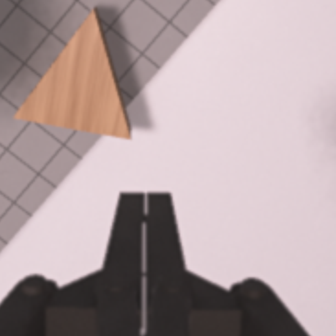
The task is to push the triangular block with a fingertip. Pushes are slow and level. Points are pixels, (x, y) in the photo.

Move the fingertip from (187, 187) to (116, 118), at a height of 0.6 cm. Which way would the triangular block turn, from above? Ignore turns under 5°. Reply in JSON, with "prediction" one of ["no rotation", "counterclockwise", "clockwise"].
{"prediction": "no rotation"}
